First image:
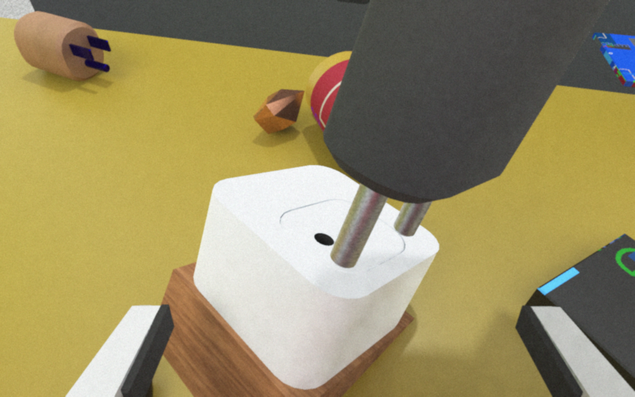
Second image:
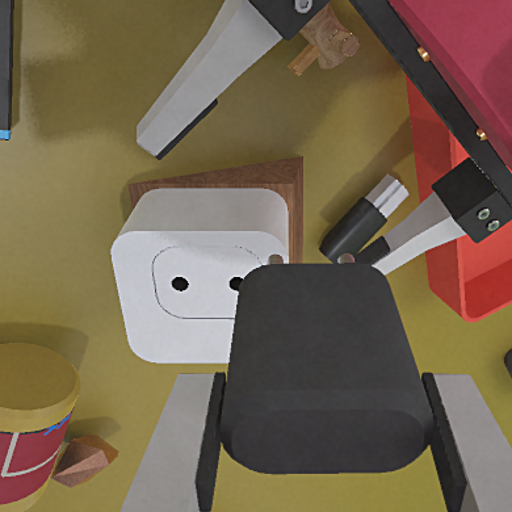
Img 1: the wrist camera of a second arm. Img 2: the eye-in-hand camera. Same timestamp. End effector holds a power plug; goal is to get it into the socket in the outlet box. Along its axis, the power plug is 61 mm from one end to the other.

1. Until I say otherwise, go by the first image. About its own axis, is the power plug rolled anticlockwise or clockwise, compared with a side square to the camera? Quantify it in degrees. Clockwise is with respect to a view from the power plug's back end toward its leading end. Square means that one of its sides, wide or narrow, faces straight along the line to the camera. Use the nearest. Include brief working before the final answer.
Across its leading end, its midline runs from (366, 237) to (384, 251)
Square to the camera, that would run from (364, 239) to (386, 250)
So it's rolled about 21° clockwise
Answer: Clockwise, 21 degrees
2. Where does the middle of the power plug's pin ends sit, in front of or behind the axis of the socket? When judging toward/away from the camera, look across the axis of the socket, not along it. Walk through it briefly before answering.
The first image: leading end at (375, 244), socket at (345, 231)
The second image: leading end at (310, 259), socket at (208, 284)
Let g be the gap along the axis, d the offset away from the first image's camera, and s the offset to the right in the first image
s ≈ 7.0 mm
In the first image it looks -0.1 mm out along the axis: 0.87 g + 0.49 d - 0.02 s = -0.1
In the second image it looks 24.8 mm across the axis (right is positive): -0.75 d - 0.67 s = 24.8
Solving: g = 22.2 mm, d = -39.3 mm
Answer: In front
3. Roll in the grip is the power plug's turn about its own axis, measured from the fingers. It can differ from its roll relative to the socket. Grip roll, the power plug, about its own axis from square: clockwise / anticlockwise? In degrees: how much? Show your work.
Across its leading end, its midline runs from (366, 237) to (384, 251)
Square in the fingers, that would run from (366, 237) to (384, 251)
So it's rolled about 0°
Answer: 0 degrees
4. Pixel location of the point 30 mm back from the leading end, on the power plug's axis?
(458, 77)
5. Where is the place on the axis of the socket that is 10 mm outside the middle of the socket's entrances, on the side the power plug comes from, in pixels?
(357, 201)
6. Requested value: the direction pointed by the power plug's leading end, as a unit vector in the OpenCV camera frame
[-0.31, 0.82, 0.48]
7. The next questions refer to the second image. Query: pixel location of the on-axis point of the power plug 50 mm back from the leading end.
(323, 394)
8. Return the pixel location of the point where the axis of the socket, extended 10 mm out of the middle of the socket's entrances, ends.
(204, 302)
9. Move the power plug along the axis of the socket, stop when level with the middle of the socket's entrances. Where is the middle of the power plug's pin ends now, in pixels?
(308, 221)
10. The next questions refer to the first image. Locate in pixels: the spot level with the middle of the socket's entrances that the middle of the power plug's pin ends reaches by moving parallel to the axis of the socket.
(333, 334)
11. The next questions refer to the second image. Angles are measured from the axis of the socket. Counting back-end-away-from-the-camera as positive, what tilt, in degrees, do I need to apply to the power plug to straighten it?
2 degrees
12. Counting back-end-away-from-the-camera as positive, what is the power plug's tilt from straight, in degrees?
-2 degrees
